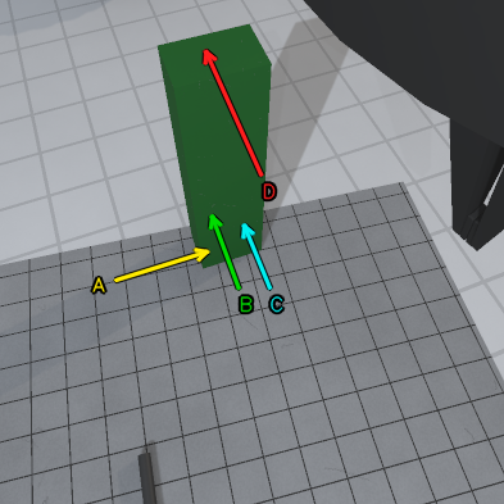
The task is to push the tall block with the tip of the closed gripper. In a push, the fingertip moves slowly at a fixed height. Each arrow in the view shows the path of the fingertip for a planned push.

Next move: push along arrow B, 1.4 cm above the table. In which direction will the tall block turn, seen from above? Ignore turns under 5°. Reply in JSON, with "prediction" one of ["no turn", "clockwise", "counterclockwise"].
{"prediction": "clockwise"}
